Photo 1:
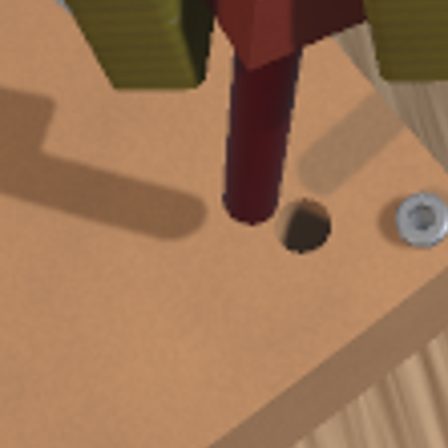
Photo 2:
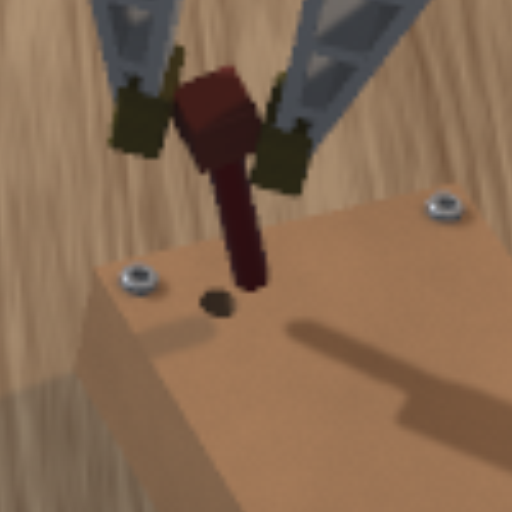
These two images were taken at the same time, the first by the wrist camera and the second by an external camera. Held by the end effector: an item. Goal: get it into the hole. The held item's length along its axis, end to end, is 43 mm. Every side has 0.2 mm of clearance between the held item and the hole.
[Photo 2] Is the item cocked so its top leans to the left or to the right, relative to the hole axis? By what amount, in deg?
16° left
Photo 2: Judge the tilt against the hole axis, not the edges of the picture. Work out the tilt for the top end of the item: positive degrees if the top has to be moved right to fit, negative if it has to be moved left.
+16°
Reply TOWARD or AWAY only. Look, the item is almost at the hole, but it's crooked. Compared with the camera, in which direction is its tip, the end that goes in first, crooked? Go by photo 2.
AWAY
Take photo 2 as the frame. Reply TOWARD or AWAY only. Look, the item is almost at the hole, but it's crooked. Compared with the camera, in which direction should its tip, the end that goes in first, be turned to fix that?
TOWARD
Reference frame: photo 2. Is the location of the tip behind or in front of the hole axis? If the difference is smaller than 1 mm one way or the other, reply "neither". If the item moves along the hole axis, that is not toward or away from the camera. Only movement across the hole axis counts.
neither
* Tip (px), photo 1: [250, 200]
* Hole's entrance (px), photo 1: [303, 225]
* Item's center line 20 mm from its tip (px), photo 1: [262, 94]
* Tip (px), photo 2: [251, 277]
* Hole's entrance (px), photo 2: [219, 303]
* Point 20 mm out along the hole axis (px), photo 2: [238, 214]
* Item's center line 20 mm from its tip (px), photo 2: [233, 196]
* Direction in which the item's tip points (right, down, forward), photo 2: [0.24, 0.64, 0.73]
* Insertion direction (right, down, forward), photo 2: [-0.07, 0.72, 0.69]
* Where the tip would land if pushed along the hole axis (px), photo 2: [243, 311]
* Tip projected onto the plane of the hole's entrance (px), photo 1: [266, 223]
